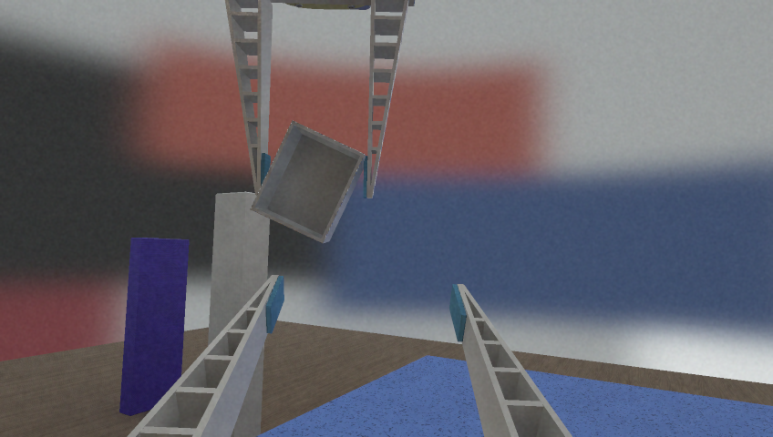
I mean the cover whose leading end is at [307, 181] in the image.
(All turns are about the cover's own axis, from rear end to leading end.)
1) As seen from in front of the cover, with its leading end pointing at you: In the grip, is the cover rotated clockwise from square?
Yes
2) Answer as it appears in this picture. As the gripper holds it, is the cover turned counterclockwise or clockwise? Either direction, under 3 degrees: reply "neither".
Clockwise
